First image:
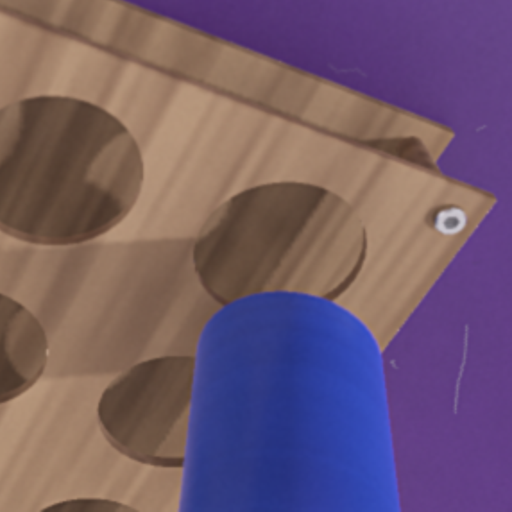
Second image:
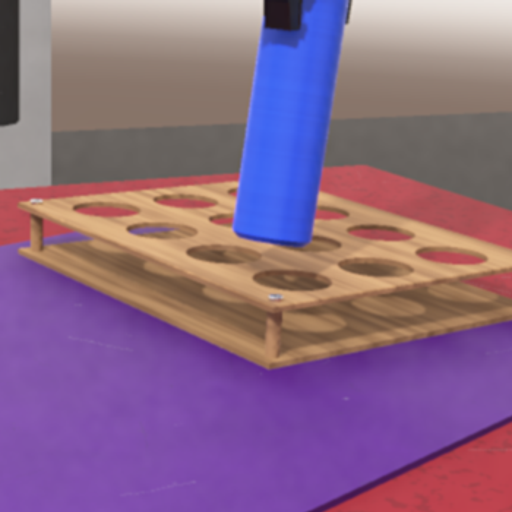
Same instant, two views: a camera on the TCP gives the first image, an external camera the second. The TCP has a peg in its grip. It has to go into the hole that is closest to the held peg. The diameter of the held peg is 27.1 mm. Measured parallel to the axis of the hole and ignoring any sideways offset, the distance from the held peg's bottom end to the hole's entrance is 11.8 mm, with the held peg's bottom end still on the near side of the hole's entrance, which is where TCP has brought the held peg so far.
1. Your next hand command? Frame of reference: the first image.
Tilt the peg's tail end 10 degrees right and 3 degrees farther from the camera, pivoting on its tip. Move the peg 2.7 mm right and 8.8 mm closer to the camera. Then push it straight in.
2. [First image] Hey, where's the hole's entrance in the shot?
(279, 252)
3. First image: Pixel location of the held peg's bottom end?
(287, 352)
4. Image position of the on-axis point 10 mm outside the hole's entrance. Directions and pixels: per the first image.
(292, 297)
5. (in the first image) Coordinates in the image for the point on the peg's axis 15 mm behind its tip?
(287, 433)
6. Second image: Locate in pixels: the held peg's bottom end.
(270, 241)
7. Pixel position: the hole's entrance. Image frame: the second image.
(292, 280)
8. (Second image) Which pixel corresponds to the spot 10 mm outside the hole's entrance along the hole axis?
(294, 251)
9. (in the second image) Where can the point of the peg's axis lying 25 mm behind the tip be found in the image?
(282, 167)
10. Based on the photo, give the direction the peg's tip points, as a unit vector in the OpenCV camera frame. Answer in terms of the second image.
[-0.15, 0.97, 0.21]
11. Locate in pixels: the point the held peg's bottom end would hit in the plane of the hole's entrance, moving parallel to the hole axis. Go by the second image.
(268, 275)
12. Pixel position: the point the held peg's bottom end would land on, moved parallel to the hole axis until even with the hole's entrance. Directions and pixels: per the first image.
(273, 297)
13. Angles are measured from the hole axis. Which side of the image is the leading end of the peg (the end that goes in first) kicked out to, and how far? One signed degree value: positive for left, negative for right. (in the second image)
5°
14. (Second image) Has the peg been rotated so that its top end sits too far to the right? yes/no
yes
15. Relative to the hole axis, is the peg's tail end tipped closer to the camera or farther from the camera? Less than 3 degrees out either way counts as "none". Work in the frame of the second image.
Farther
